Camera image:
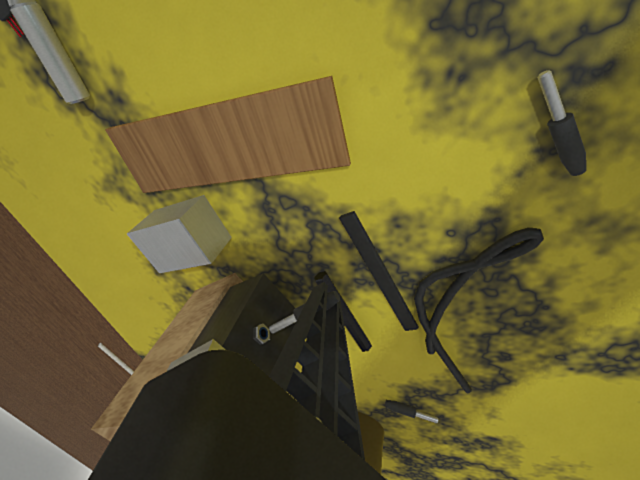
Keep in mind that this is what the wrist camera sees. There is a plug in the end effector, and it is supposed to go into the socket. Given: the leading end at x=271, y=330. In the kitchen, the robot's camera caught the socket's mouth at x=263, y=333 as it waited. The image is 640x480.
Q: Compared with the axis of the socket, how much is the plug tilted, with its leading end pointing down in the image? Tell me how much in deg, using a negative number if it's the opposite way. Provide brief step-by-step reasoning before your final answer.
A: Leading end at x=271, y=330
30 mm back along its center line: x=317, y=305
If it were straight, that would be at x=316, y=317
The difference has a component of 10.9 px up in the image
At about 2.15 px/mm, that's 10.9 / 2.15 = 5.1 mm
Its back end leans asin(5.1 / 30) = 10° that way, so its leading end points down in the image
Final answer: 10
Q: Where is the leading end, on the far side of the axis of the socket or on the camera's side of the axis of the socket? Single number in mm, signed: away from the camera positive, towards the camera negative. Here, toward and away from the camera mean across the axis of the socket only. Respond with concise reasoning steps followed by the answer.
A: Leading end at x=271, y=330, socket at x=263, y=333
Gap along the axis ≈ 8.7 mm
Pushed straight in, it lands at x=259, y=333
Its miss has a component of 4.0 px towards the camera
Scale that way ≈ 1.38 px/mm
Offset = 4.0 / 1.38 = 2.9 mm
Final answer: -2.9
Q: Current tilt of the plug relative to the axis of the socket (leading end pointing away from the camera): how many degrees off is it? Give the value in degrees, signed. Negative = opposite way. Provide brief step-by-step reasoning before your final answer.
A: If it were straight, the plug would be seen about 46° from end-on
It's seen about 55° from end-on
Its back end leans 55 - 46 = 9° away from the camera, so its leading end points towards the camera
Final answer: -9
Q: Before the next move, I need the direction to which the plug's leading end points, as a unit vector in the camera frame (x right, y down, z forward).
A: [-0.80, 0.48, 0.35]
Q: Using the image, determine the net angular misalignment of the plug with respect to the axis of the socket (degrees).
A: 13°
